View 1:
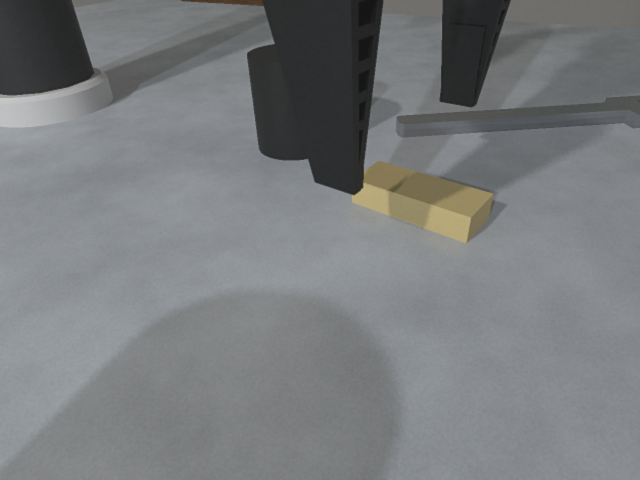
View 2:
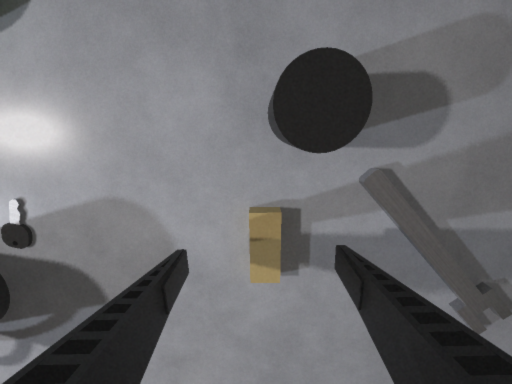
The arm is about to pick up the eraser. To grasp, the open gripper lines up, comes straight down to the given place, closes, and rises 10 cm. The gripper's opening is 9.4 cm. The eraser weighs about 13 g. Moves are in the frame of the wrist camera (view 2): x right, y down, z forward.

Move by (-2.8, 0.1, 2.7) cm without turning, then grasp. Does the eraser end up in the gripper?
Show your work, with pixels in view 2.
Open fingertips: (162, 251) and (285, 247)
Their height above the table: 1.0 cm
Way in: clear.
The fingers overlap it by 0.3 cm from their tips.
Width at the pads: 2.2 cm
Once gripped, the pads press on it head-on.
Weight: about 13 g
Center of mass: (264, 245), 0.1 cm horizontally from the middle of where it's gripped
The pads can hold that.
Answer: Yes

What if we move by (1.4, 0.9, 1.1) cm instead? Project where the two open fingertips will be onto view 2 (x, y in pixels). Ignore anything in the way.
(213, 269) and (349, 265)

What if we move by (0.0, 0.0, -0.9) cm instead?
(184, 265) and (340, 261)

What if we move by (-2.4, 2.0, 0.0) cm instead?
(150, 291) and (296, 288)
